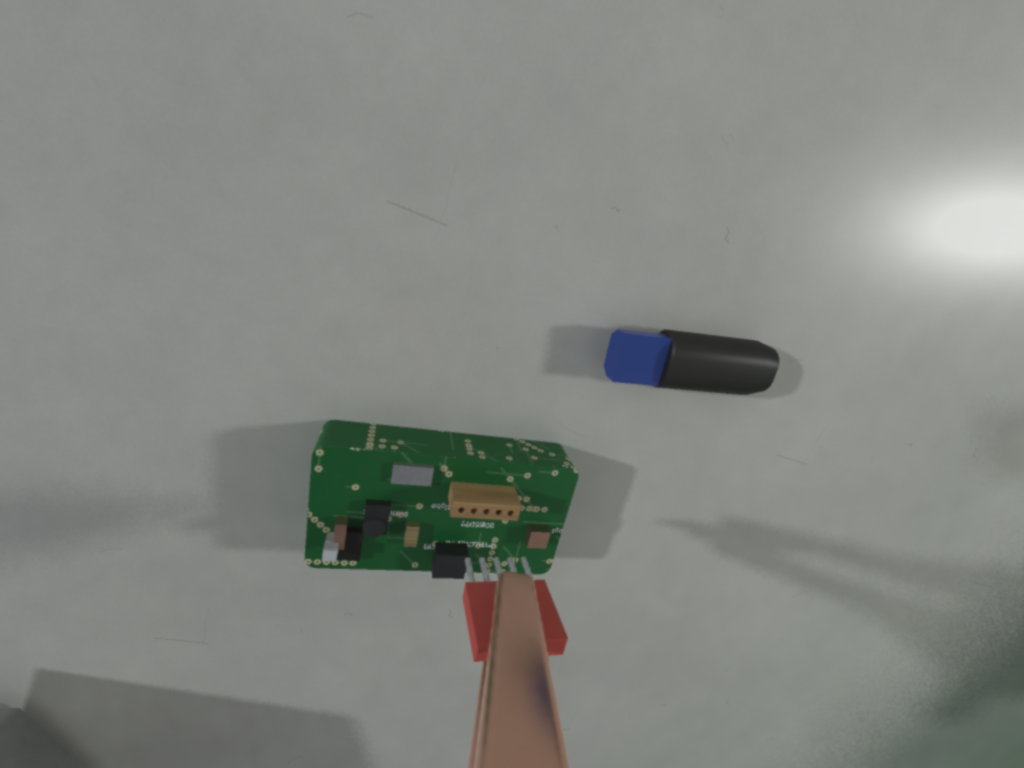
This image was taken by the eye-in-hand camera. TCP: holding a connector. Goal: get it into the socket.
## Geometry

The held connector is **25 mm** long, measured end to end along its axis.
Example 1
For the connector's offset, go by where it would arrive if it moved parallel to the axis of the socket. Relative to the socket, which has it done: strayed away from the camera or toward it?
away
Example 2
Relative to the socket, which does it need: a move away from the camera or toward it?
toward
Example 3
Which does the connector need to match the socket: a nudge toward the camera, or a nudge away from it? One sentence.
It needs a nudge toward the camera.
